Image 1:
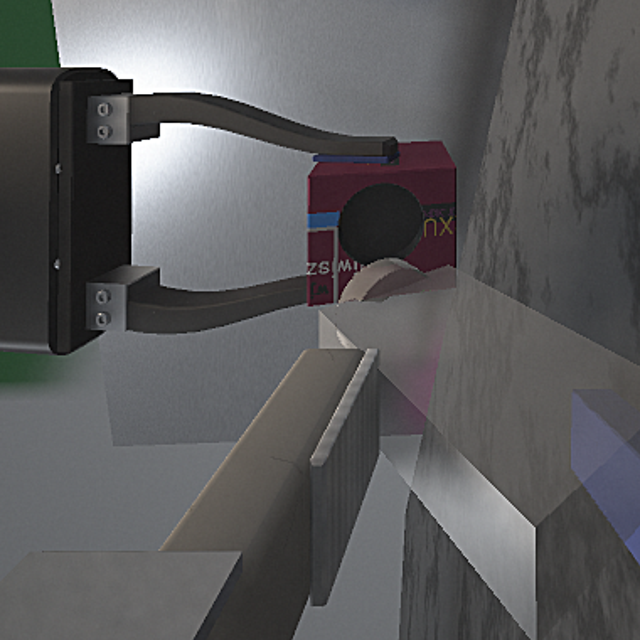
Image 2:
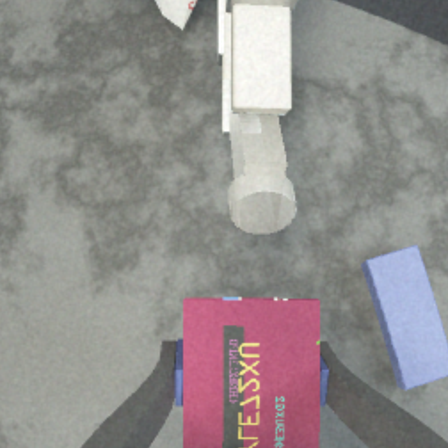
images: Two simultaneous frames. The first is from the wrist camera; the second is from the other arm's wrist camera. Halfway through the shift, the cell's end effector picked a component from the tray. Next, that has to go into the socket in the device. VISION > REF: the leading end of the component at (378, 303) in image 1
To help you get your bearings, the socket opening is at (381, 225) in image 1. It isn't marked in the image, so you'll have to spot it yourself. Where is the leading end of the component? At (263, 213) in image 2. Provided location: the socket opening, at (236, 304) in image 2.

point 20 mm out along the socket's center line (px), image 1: (380, 249)
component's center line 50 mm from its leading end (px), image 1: (505, 403)
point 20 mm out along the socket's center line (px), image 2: (235, 244)
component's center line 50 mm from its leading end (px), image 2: (251, 120)
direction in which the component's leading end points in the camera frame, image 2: [0.01, 0.87, -0.49]
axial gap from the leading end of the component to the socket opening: 30.7 mm
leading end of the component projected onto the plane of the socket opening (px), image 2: (264, 304)
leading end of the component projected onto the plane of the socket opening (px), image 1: (381, 255)
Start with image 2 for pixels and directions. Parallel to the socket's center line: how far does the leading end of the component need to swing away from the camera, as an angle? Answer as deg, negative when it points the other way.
28
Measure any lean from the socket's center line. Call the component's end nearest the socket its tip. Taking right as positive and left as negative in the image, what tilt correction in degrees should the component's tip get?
-4°
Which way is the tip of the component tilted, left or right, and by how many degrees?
Right, 4 degrees
